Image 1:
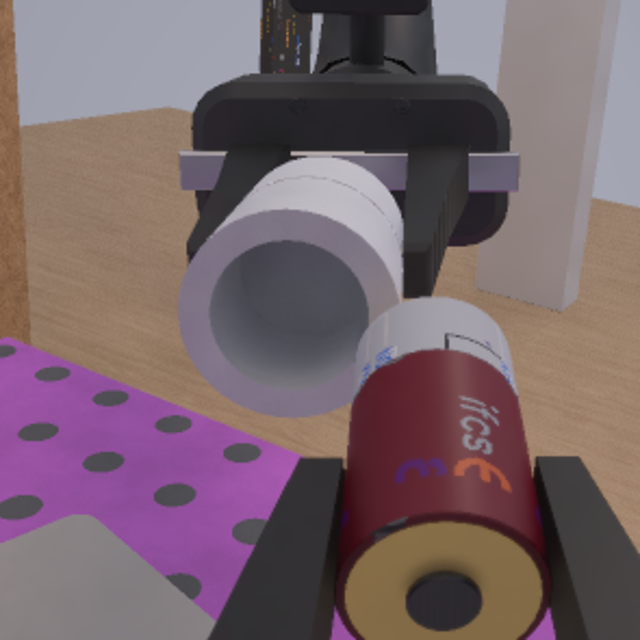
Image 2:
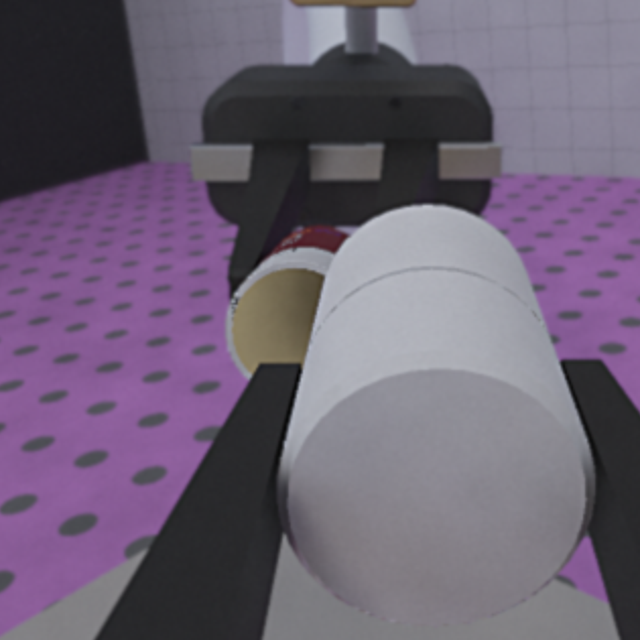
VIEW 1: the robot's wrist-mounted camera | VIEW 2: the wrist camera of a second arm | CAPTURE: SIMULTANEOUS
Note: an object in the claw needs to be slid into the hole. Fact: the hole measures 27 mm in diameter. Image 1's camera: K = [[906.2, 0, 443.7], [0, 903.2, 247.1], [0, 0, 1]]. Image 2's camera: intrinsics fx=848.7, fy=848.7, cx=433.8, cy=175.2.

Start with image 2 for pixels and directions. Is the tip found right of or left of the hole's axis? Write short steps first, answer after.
Tip at x=295, y=330, hole at x=426, y=305
Gap along the axis ≈ 4.4 mm
Pushed straight in, it lands at x=292, y=340
Its miss has a component of 129.2 px left
Scale that way ≈ 5.56 px/mm
Offset = 129.2 / 5.56 = 23.2 mm
Answer: Left
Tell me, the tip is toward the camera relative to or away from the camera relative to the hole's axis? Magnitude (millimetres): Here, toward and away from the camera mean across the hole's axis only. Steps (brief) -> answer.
Image 2: tip at x=295, y=330, hole at x=426, y=305
Image 1: tip at x=433, y=362, hole at x=289, y=316
Let g be the gap along the axis, d the offset away from image 2's camera, and s the offset to the right in image 2
s ≈ -23.2 mm
In image 2 it looks -3.2 mm out along the axis: 0.41 g - 0.9 d - 0.17 s = -3.2
In image 1 it looks -1.5 mm out along the axis: 0.36 g + 0.8 d + 0.48 s = -1.5
Solving: g = 4.5 mm, d = 10.0 mm
Answer: Away, 10.0 mm
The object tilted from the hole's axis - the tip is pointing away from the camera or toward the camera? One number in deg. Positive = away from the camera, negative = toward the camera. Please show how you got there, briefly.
Tip at x=295, y=330
50 mm back along its center line: x=320, y=278
If it were straight, that would be at x=321, y=239
The difference has a component of 37.7 px away from the camera
At about 3.84 px/mm, that's 37.7 / 3.84 = 9.8 mm
Its rear end leans asin(9.8 / 50) = 11° that way, so its tip points toward the camera
Answer: -11
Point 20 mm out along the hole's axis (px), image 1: x=271, y=361
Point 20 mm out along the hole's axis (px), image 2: x=424, y=264
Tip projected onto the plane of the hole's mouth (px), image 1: x=432, y=353
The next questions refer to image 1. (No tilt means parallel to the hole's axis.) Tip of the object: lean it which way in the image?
Right
